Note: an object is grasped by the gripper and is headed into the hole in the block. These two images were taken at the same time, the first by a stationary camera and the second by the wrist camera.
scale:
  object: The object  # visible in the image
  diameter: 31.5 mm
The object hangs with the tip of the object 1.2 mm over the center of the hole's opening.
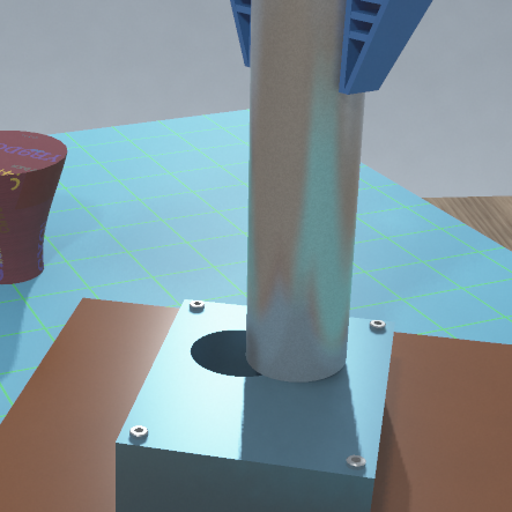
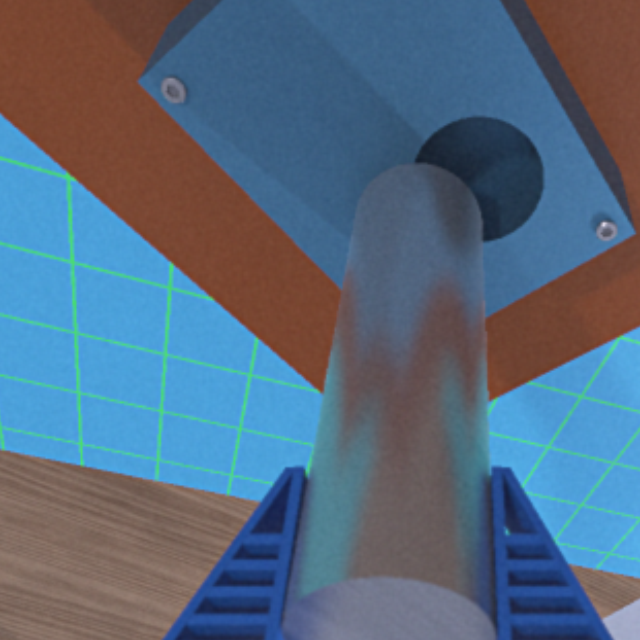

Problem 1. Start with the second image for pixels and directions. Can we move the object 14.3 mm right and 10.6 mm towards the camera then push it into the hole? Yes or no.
No. Swing the object's back end 4° away from the camera, pivoting on its tip. Then make that move, and push it straight in.

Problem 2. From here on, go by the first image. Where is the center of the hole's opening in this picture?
(239, 352)

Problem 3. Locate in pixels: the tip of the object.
(295, 355)

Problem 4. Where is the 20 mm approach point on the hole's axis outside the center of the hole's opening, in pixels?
(243, 296)

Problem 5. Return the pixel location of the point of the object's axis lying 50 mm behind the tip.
(302, 209)

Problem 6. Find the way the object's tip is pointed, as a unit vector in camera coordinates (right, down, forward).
[0.06, 0.83, 0.56]

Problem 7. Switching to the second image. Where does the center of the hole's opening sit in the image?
(477, 183)

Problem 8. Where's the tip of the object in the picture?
(418, 226)

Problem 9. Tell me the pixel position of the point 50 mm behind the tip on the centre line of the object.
(410, 348)

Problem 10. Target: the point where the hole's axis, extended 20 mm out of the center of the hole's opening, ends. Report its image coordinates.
(479, 231)

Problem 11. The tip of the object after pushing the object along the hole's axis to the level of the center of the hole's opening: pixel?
(418, 223)

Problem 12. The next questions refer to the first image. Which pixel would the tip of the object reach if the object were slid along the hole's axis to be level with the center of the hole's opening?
(295, 358)

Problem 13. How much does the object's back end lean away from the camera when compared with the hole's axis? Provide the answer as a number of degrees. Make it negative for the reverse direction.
-3

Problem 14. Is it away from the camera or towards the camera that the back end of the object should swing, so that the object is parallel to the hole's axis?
away
